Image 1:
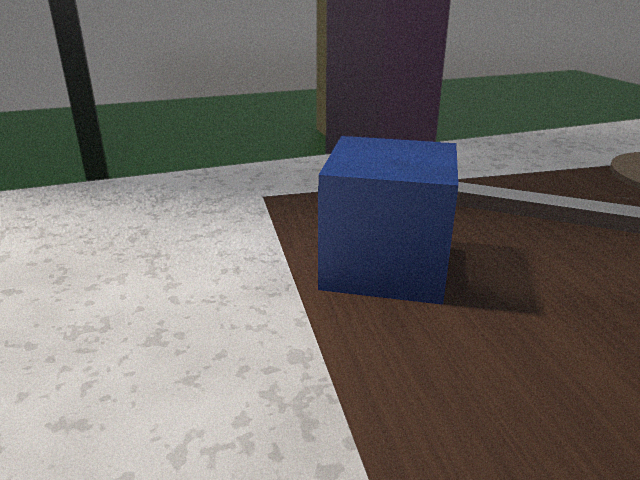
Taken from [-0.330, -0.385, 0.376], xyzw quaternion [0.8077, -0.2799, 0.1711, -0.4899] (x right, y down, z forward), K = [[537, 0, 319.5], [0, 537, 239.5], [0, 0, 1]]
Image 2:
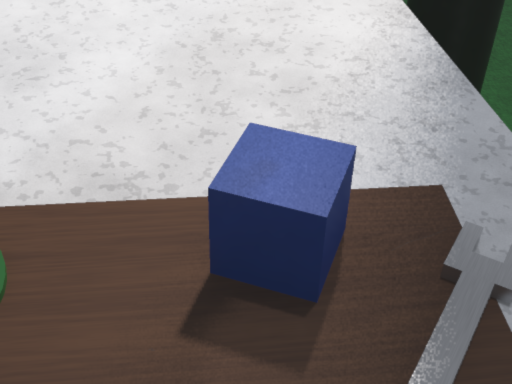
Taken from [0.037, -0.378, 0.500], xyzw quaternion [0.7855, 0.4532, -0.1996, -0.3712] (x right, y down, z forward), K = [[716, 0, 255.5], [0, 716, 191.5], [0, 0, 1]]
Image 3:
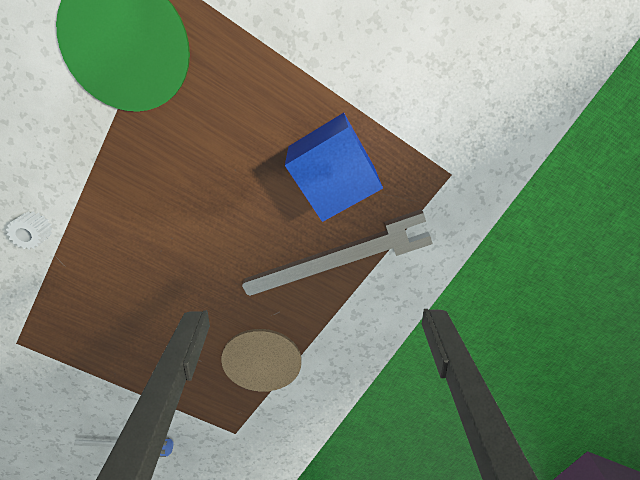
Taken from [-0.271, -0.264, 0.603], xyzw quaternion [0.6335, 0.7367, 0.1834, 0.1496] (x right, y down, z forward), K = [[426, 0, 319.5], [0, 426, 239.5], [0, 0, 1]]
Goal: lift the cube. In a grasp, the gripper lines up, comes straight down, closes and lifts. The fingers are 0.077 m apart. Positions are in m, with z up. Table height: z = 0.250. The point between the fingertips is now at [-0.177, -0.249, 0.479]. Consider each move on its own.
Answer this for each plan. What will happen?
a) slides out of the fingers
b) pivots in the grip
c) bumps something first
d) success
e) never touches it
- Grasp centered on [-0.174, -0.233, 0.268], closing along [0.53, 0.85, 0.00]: d
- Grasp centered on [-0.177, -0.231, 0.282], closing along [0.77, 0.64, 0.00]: d
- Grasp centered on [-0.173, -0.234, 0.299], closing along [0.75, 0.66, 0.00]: d
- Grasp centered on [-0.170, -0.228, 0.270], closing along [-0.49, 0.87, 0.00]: d
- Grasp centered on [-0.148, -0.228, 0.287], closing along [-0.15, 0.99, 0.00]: a
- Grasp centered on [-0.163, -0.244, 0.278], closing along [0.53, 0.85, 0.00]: d
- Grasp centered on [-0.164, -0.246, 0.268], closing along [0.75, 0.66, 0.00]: d
